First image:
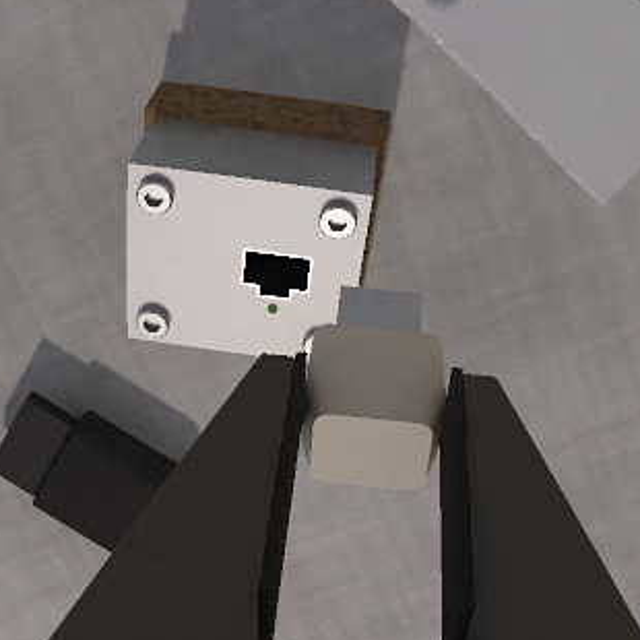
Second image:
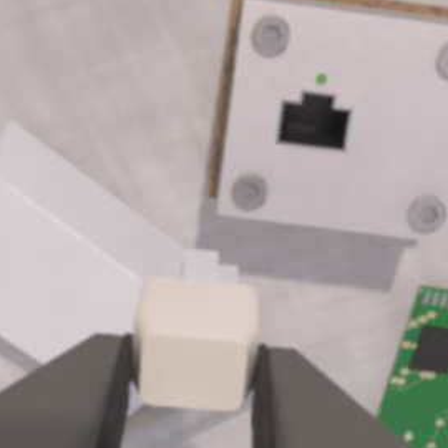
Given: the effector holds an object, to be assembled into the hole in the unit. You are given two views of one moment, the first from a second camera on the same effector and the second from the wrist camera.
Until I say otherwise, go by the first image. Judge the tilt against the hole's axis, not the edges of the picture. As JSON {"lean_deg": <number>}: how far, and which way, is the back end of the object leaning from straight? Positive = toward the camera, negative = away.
{"lean_deg": 3.9}

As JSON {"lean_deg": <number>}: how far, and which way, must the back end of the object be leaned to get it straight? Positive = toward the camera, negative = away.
{"lean_deg": -3.9}

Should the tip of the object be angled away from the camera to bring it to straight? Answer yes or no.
no

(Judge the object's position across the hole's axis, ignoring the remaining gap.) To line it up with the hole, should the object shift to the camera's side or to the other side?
the other side

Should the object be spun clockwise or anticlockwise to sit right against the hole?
clockwise

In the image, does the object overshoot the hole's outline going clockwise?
No.

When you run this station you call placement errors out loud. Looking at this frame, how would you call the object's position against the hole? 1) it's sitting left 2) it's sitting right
2
